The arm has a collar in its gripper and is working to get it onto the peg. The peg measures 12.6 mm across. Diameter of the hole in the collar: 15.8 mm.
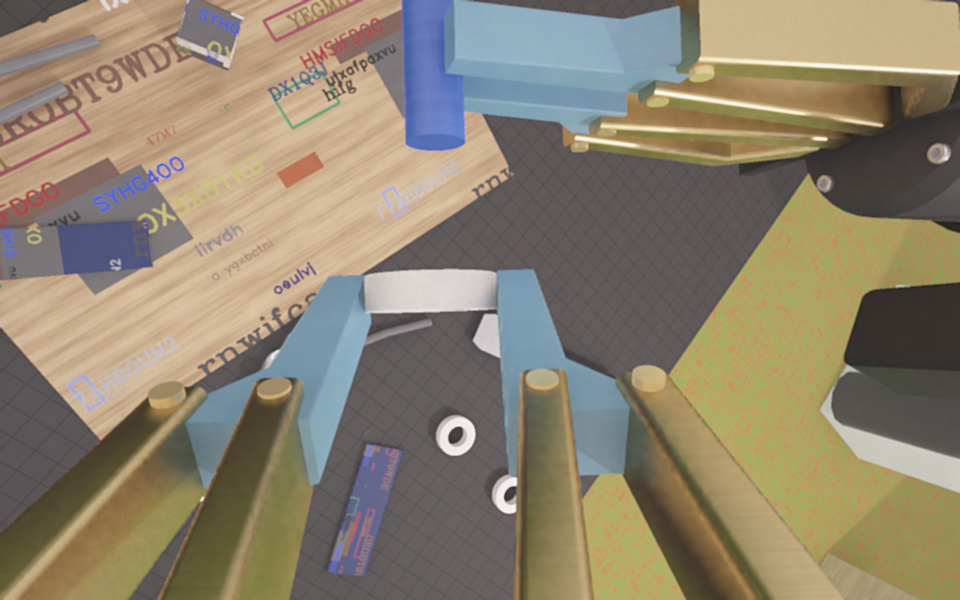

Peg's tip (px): [435, 142]
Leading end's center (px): [431, 275]
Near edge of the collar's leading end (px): [430, 269]
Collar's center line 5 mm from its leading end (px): [431, 299]
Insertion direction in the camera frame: [-0.03, -1.00, 0.04]
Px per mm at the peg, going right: 4.8
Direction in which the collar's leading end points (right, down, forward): [-0.03, -1.00, 0.04]
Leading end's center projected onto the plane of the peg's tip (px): [427, 143]

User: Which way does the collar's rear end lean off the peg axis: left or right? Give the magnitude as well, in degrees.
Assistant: 0 degrees

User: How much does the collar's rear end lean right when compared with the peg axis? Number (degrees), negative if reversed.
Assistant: 0

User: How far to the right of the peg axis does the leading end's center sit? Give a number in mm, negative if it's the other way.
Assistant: -1.7

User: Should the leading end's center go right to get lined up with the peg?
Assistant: Yes

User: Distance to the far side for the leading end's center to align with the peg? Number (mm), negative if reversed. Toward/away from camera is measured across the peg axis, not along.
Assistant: -0.5
